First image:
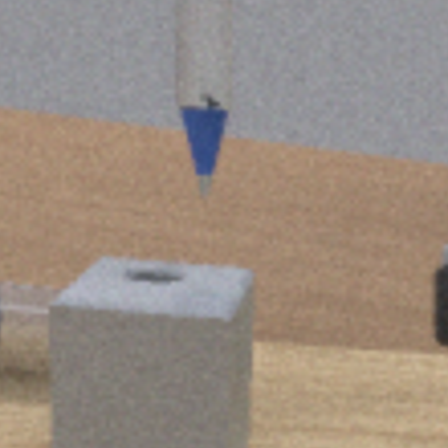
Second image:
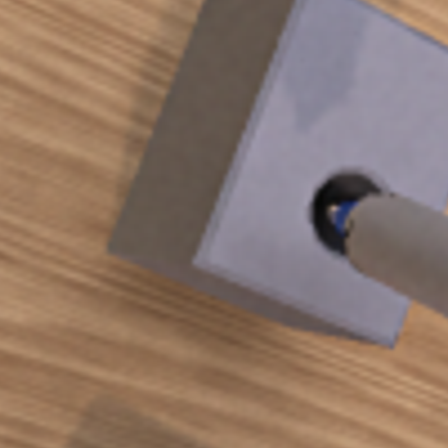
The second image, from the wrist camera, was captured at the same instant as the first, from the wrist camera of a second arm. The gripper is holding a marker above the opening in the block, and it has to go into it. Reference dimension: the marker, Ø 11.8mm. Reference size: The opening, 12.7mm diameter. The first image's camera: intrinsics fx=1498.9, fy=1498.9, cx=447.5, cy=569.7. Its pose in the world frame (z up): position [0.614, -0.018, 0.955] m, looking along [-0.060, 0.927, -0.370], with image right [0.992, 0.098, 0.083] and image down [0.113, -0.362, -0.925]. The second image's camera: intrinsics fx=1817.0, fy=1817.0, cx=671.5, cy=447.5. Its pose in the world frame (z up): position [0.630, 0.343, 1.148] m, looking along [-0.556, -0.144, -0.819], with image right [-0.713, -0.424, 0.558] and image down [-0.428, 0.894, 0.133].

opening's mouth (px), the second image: [352, 214]
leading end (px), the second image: [332, 211]
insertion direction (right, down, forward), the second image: [-0.56, -0.13, 0.82]
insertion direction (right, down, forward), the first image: [-0.08, 0.93, 0.37]
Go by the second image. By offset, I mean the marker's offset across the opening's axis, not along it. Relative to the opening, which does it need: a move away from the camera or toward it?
away
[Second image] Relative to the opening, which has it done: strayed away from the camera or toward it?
toward
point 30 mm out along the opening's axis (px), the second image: [442, 220]
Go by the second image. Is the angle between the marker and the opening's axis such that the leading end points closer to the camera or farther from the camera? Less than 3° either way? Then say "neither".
neither
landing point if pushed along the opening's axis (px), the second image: [287, 208]
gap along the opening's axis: 16.6 mm
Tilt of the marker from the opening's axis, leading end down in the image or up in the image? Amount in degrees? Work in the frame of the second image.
9.0° up
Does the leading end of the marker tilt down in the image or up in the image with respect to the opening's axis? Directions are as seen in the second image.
up
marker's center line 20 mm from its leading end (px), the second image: [390, 238]
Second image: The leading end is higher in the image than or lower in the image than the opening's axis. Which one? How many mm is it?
0.2 mm higher
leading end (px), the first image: [204, 196]
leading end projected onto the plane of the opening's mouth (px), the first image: [203, 275]
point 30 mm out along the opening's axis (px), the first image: [154, 127]
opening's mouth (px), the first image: [153, 274]
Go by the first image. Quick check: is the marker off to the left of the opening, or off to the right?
It's off to the right.
